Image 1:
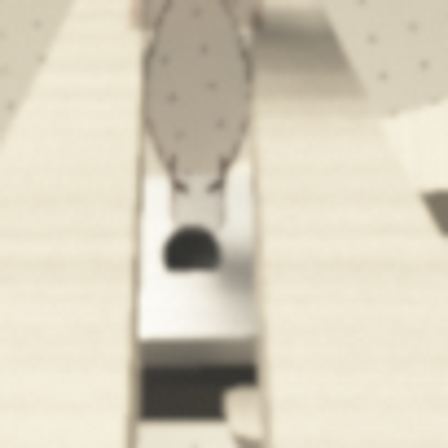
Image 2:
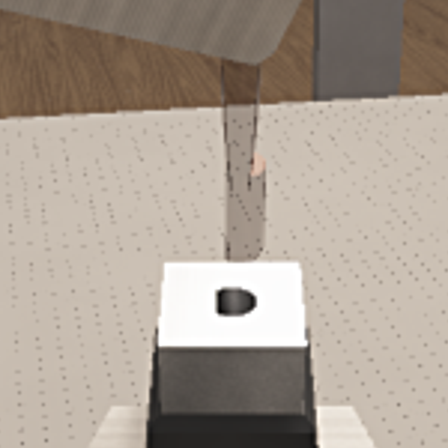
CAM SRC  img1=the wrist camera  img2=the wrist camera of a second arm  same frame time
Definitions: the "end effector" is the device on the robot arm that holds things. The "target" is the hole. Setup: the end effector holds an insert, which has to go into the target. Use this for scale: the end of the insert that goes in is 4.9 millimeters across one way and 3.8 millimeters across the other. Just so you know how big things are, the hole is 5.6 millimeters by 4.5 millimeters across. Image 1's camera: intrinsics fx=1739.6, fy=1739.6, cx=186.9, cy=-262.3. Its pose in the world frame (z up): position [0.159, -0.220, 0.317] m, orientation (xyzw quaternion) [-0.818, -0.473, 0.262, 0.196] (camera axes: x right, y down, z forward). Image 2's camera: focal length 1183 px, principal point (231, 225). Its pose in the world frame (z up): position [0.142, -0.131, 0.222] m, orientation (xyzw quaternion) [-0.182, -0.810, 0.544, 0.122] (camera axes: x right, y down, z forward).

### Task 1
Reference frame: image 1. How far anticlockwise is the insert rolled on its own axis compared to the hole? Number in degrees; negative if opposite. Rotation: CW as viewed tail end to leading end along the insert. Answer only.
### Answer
0
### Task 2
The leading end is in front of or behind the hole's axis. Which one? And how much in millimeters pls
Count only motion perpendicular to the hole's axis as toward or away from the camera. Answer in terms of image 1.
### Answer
Behind, 1 mm
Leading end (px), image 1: (198, 219)
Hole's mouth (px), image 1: (191, 254)
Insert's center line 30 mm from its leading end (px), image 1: (197, 68)
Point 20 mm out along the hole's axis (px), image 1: (175, 167)
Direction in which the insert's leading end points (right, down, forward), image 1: [0.01, 0.59, 0.81]
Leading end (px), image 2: (239, 254)
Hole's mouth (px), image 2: (231, 301)
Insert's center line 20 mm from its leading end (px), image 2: (240, 76)
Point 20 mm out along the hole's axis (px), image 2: (231, 129)
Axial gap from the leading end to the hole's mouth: 7 mm
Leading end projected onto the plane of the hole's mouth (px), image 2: (238, 307)
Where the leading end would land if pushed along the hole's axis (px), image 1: (202, 246)
